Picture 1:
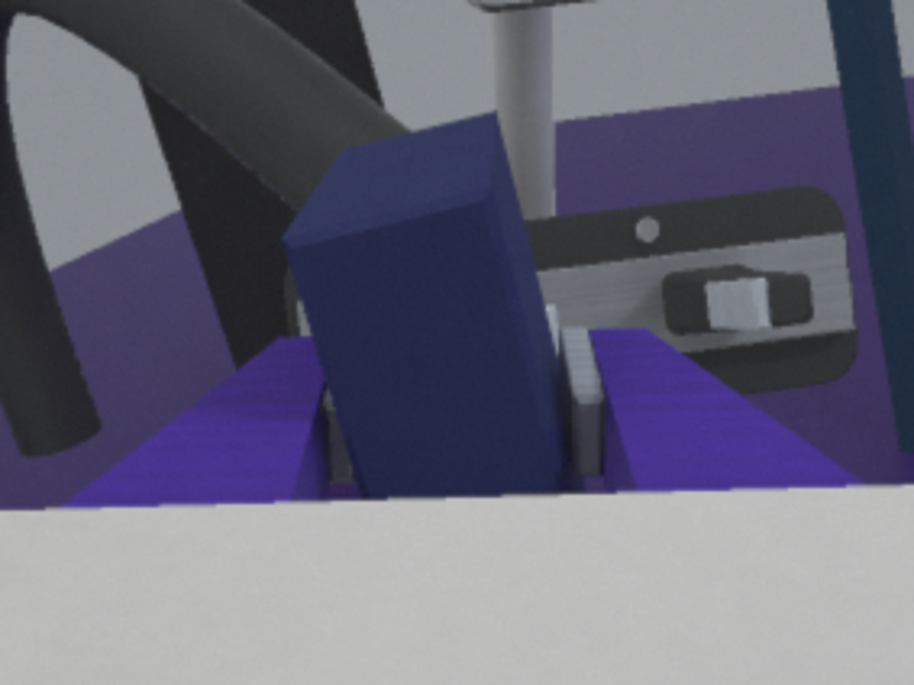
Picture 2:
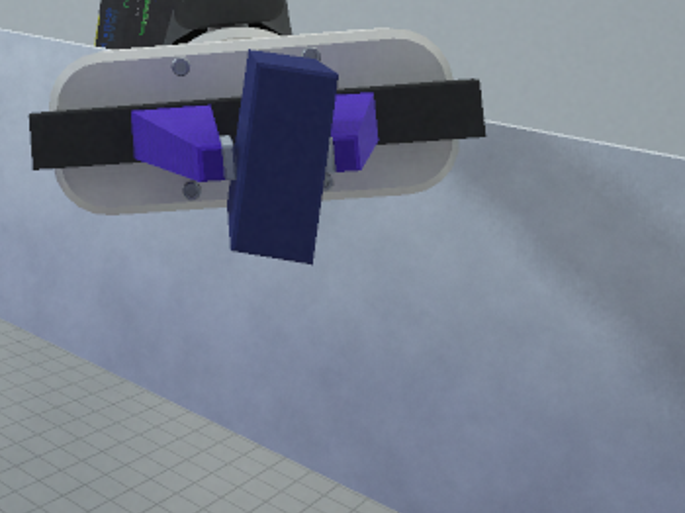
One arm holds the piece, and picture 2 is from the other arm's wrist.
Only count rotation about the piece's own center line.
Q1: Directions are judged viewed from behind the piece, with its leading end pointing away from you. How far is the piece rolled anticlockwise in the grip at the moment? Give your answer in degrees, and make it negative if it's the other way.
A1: 13
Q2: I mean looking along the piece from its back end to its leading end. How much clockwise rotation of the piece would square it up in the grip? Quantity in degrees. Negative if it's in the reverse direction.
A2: 13
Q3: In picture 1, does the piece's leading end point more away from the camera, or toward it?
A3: Away
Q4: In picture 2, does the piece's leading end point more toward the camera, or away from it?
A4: Toward
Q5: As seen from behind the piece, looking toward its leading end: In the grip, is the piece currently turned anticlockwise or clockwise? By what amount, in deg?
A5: Anticlockwise, 13 degrees
